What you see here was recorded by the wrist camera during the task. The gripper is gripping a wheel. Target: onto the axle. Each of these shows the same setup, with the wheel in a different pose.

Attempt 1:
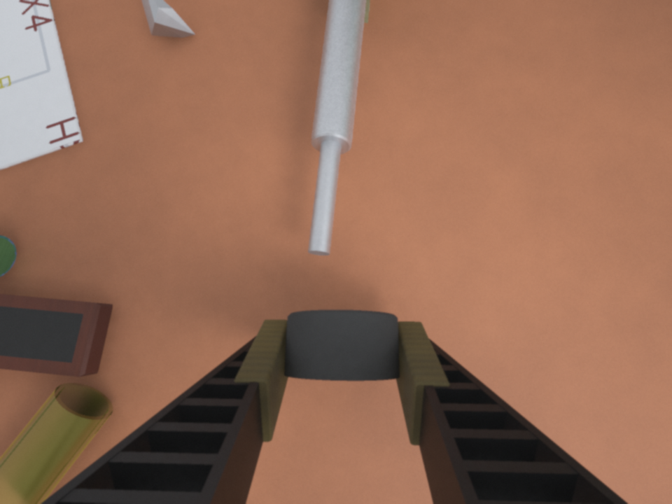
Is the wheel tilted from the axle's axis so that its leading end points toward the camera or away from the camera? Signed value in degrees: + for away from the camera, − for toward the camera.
4
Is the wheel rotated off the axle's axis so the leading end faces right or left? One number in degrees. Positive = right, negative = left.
-5
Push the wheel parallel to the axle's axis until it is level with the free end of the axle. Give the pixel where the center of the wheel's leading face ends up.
[348, 256]

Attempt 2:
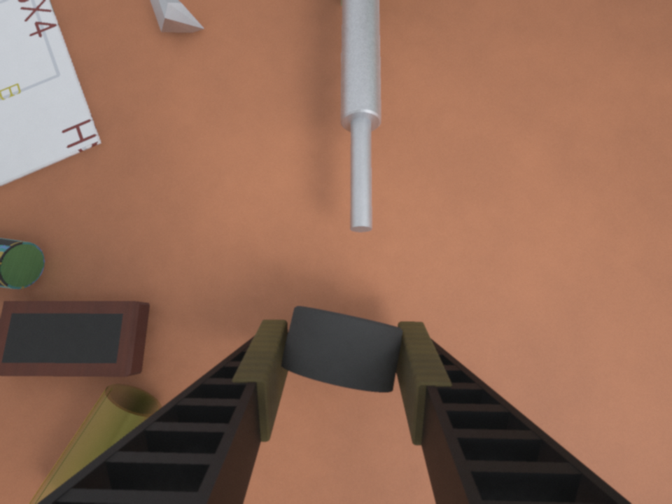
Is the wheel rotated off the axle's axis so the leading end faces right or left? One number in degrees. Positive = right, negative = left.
11
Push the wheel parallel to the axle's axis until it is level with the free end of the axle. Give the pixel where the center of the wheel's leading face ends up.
[348, 230]

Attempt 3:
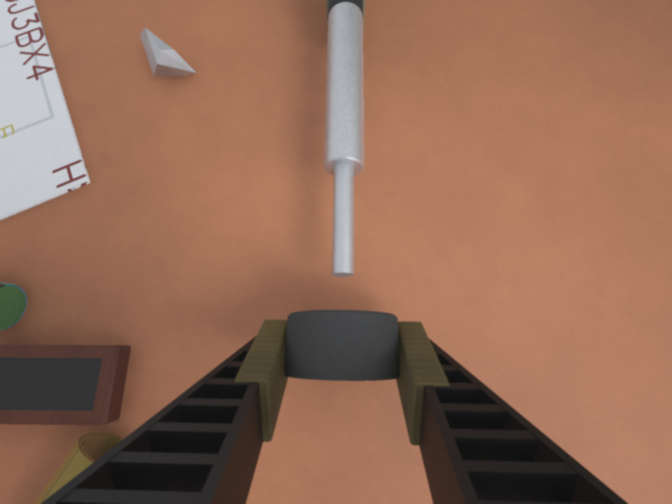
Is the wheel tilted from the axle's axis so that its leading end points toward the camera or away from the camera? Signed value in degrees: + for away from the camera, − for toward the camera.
0
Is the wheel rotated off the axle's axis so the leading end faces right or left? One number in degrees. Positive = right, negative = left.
0
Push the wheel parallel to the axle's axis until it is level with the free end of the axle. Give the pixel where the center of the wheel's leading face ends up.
[342, 274]

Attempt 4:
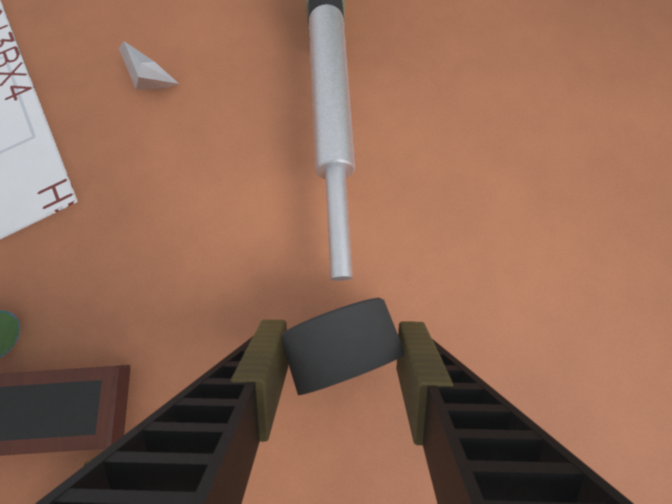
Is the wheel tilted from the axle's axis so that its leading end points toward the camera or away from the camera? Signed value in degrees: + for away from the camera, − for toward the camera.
1
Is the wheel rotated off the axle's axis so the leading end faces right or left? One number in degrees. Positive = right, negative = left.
-17
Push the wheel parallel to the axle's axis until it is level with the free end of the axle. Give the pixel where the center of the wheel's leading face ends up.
[330, 279]

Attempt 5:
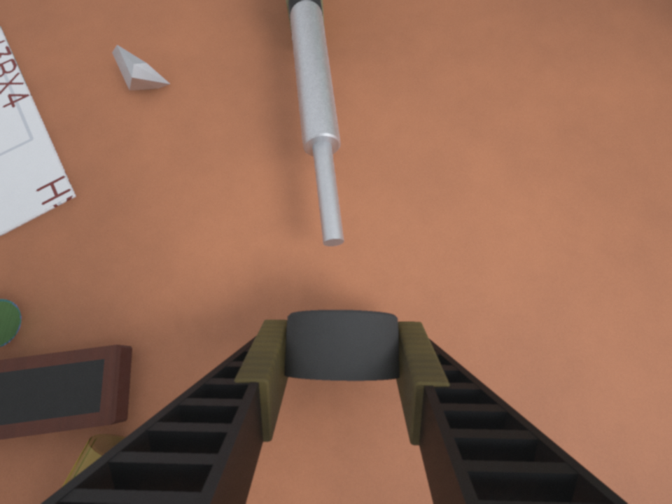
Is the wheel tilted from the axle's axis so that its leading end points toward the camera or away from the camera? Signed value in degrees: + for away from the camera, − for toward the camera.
-3
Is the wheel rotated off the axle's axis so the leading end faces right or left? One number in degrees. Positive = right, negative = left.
8
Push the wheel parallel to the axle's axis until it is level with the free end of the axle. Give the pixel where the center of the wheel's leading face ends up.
[333, 242]

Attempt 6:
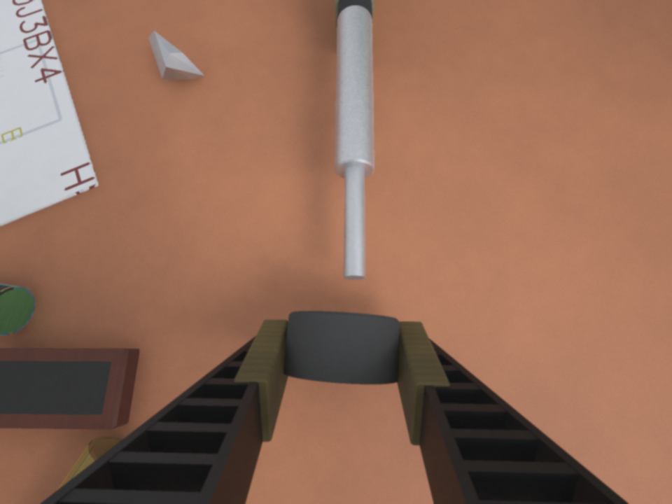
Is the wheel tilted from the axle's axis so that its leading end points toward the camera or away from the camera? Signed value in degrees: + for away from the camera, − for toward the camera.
-2
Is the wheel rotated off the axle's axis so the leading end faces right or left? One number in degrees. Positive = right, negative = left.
3
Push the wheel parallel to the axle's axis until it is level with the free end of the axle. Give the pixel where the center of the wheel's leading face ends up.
[344, 277]

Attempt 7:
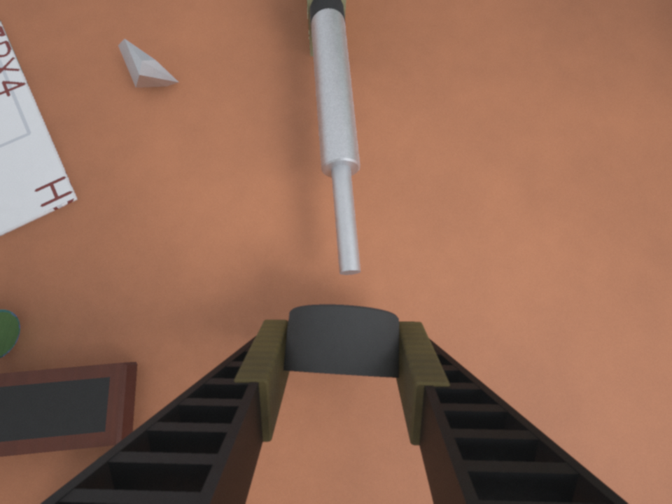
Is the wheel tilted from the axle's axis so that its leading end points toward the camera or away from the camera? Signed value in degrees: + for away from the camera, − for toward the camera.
4
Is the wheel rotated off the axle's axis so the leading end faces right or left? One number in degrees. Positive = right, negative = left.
8
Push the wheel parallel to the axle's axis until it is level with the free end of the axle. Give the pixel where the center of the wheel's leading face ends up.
[340, 271]

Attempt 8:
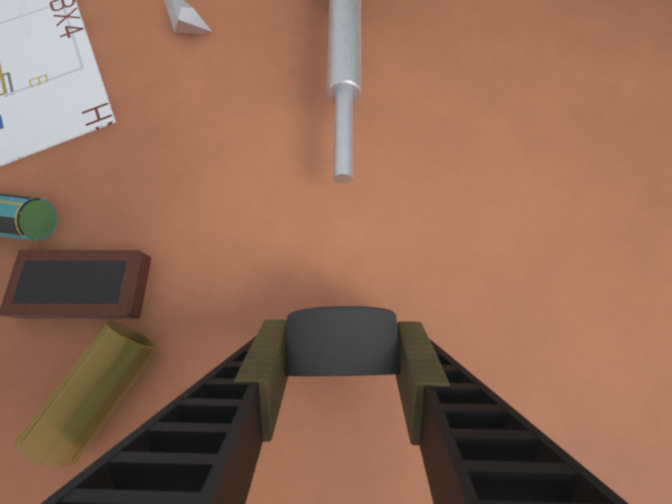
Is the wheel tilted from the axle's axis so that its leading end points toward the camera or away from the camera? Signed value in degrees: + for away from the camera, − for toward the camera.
0
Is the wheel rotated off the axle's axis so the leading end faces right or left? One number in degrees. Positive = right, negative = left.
-2
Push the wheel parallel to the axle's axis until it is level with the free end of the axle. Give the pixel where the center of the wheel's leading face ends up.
[342, 175]
